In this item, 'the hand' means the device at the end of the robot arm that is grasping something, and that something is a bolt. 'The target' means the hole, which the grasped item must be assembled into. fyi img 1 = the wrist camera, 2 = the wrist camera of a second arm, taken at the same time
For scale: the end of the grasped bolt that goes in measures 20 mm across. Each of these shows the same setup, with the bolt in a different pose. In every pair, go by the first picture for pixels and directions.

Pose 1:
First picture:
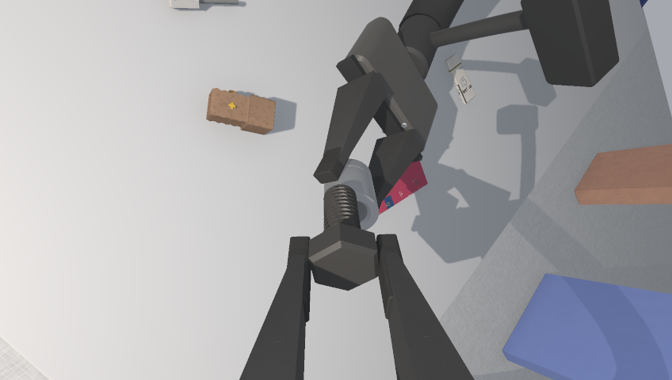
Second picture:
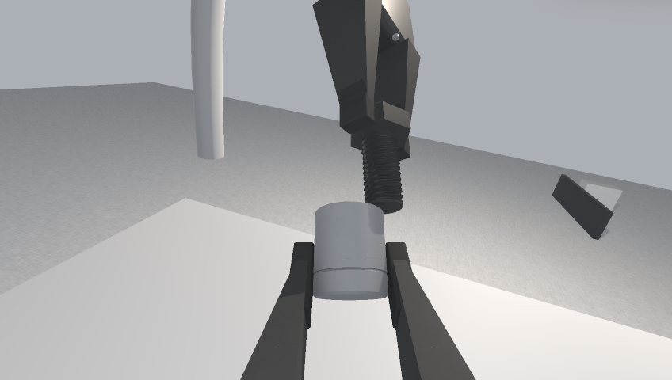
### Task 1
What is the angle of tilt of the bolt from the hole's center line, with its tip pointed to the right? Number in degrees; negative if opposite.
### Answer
0.0
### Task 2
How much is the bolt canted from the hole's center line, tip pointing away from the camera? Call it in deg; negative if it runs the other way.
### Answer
0.0
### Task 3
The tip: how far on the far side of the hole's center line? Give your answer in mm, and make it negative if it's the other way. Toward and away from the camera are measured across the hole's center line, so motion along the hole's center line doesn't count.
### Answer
-16.8
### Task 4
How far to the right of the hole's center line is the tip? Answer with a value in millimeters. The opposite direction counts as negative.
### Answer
-6.2
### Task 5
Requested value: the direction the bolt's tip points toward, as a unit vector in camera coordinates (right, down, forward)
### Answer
[-0.03, -0.60, 0.80]
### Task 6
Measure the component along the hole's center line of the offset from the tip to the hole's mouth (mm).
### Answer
1.6 mm

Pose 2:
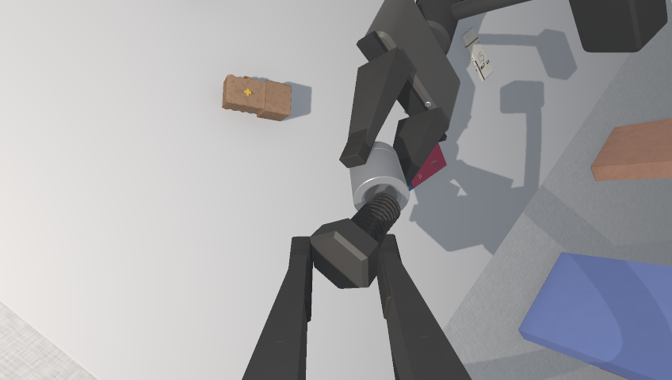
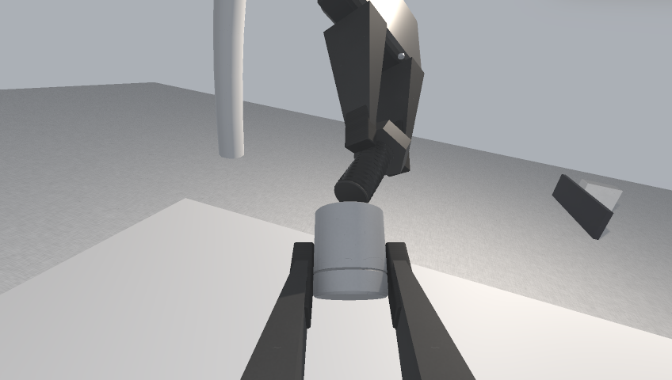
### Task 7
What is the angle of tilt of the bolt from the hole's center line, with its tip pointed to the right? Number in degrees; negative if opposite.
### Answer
31.0
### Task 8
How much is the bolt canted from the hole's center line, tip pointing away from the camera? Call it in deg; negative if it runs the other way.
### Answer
16.8
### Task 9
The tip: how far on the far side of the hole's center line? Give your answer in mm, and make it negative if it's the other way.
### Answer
-1.5
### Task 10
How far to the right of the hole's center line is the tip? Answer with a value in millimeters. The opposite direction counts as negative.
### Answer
1.4
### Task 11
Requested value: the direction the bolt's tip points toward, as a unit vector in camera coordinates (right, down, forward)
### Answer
[0.53, -0.45, 0.72]
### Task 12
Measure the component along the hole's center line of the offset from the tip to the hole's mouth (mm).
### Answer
8.8 mm

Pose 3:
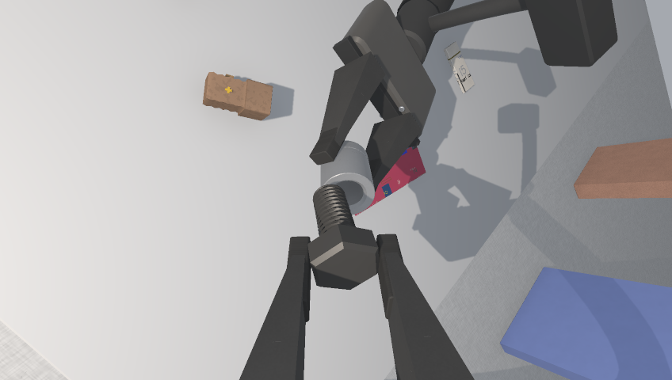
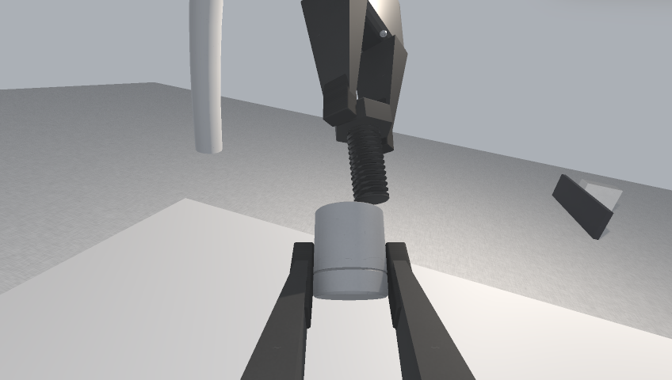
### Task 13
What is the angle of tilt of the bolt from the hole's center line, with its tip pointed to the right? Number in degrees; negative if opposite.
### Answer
-8.1
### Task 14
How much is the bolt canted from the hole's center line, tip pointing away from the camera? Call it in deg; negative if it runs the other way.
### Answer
-0.5
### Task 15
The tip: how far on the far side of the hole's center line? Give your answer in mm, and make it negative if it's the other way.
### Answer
-7.5
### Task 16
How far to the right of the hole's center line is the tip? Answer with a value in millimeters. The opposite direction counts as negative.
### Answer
-11.6
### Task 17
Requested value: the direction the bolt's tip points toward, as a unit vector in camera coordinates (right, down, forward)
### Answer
[-0.17, -0.61, 0.77]
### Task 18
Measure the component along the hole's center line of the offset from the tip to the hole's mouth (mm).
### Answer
9.1 mm

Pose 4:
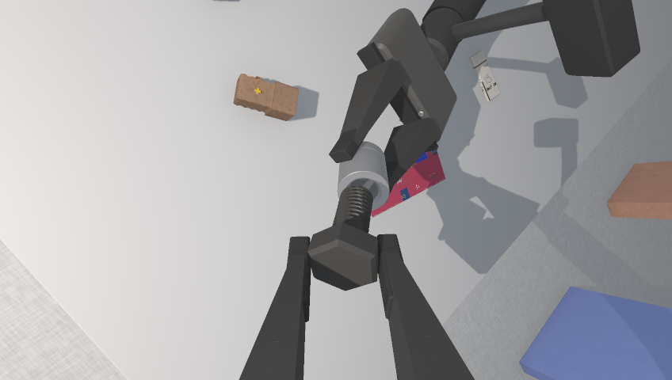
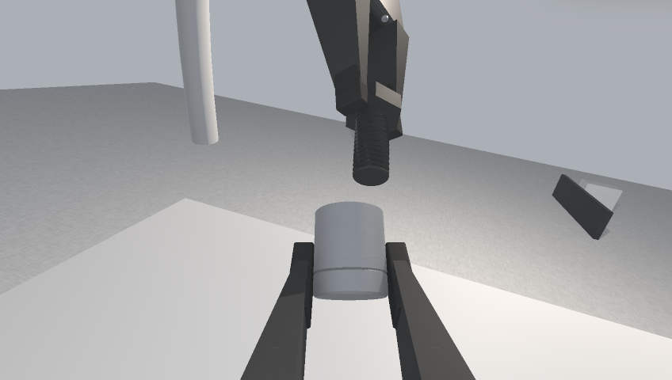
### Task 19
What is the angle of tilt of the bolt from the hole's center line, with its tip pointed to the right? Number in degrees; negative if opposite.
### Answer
7.3
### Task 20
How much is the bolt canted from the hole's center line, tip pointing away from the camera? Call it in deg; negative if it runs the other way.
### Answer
0.5
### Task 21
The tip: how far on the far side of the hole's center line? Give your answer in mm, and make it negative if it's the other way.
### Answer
-11.3
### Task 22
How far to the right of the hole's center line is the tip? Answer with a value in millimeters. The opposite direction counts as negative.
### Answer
-4.1
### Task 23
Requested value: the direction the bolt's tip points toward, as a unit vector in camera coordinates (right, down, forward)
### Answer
[0.18, -0.59, 0.79]
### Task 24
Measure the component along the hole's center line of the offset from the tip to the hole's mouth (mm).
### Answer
19.2 mm

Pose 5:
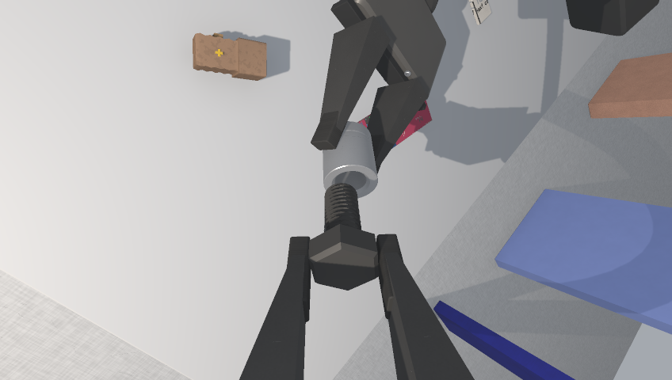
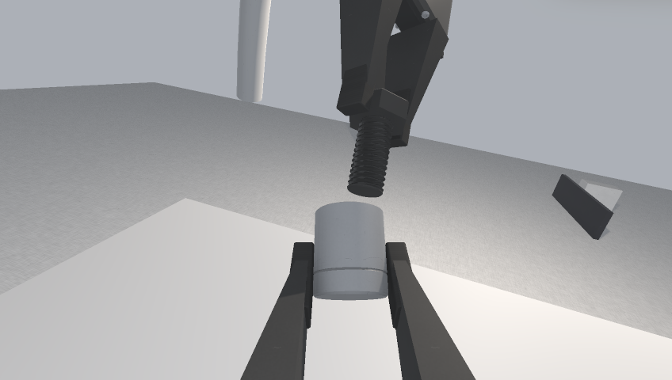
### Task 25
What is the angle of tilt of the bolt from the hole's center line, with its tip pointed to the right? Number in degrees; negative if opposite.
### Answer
0.2
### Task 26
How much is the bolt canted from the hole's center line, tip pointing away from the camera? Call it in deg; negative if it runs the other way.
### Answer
13.1
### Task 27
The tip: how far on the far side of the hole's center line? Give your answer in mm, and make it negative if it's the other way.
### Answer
-6.0
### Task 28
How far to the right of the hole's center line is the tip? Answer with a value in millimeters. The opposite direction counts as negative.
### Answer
-6.6
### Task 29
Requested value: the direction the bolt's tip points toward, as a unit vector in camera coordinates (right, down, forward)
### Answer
[-0.02, -0.63, 0.78]
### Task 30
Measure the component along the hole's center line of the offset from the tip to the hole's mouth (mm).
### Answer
12.9 mm
